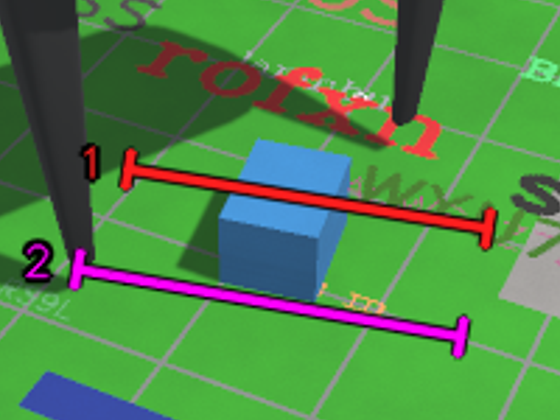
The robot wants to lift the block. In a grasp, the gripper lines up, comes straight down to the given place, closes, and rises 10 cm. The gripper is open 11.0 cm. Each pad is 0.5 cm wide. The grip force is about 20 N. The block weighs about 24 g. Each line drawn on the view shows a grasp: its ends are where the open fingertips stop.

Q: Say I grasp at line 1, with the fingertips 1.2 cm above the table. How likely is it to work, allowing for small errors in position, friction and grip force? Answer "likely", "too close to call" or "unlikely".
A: likely
